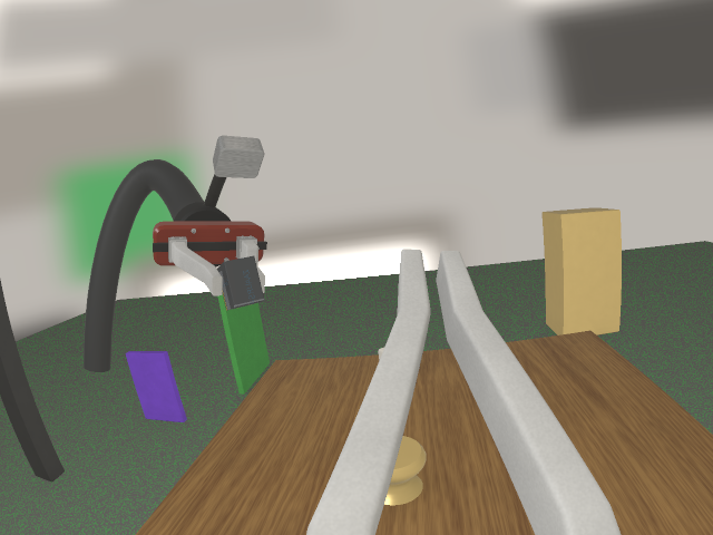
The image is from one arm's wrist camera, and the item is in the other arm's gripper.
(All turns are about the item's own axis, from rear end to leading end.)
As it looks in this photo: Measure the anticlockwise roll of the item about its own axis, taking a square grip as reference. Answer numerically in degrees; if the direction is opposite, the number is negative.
9
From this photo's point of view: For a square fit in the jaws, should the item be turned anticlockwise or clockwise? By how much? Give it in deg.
clockwise, 9 degrees
